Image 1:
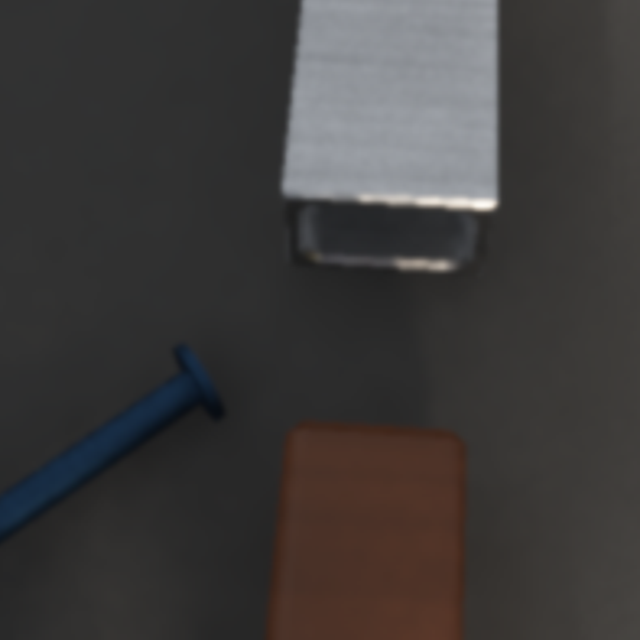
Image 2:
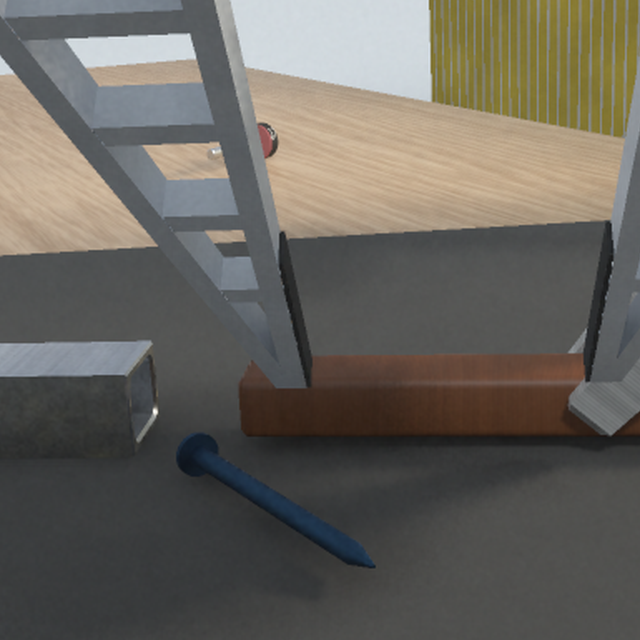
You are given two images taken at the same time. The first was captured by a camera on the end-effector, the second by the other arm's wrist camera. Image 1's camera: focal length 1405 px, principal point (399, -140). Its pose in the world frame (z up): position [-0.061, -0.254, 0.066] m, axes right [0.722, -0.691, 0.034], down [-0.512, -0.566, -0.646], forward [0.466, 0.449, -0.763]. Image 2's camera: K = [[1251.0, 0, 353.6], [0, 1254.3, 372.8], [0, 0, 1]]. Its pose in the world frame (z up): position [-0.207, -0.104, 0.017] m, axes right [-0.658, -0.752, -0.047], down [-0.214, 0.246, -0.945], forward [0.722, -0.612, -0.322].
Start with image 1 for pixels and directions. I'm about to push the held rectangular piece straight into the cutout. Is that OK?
Yes. It's lined up and straight, so push it straight in.
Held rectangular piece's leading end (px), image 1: (376, 442)
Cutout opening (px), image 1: (386, 237)
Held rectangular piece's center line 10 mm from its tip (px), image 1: (368, 569)
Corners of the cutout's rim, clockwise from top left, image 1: (303, 205), (473, 214), (464, 268), (306, 259)
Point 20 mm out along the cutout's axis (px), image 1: (375, 456)
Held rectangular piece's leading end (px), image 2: (246, 395)
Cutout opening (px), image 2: (144, 397)
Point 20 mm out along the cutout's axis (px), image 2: (252, 396)
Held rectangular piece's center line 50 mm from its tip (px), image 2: (524, 394)
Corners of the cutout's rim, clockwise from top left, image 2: (151, 354), (157, 412), (136, 443), (129, 381)
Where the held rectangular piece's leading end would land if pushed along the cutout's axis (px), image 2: (144, 397)
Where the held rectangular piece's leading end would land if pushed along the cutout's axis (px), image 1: (387, 237)
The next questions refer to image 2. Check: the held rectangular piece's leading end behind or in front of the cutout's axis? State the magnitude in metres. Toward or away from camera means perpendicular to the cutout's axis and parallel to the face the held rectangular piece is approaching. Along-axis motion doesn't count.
0.000 m
